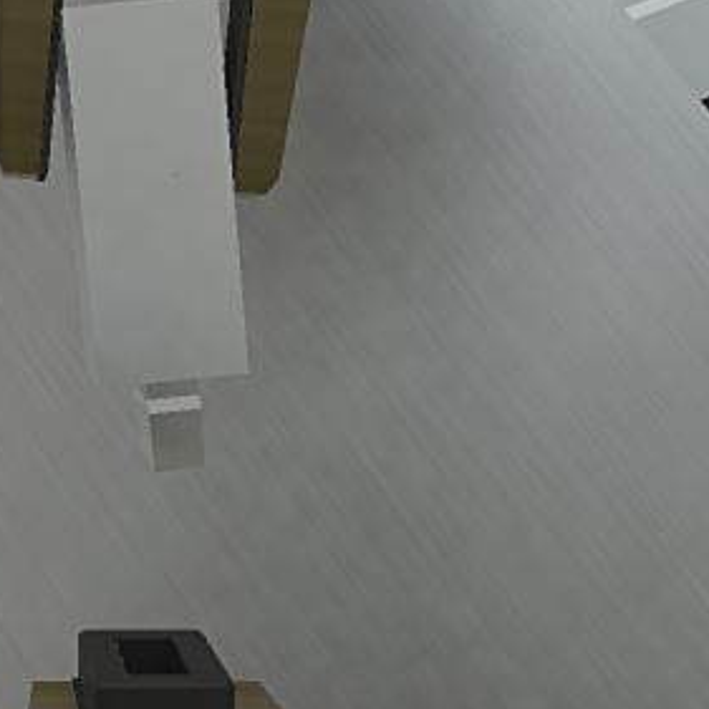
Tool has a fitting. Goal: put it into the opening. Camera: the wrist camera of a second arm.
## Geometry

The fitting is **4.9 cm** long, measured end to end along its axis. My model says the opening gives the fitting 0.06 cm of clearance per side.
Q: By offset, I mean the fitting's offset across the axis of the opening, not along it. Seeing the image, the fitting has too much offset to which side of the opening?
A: The right
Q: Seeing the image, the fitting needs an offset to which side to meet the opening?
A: The left
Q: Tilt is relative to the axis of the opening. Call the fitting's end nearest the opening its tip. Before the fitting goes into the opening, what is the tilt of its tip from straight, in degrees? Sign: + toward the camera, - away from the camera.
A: -3°
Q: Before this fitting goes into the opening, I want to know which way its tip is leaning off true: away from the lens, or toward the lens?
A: Away from the lens
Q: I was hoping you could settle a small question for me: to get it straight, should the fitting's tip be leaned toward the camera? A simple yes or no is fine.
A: Yes
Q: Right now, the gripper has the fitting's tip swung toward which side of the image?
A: Right
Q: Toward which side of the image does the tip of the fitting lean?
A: Right
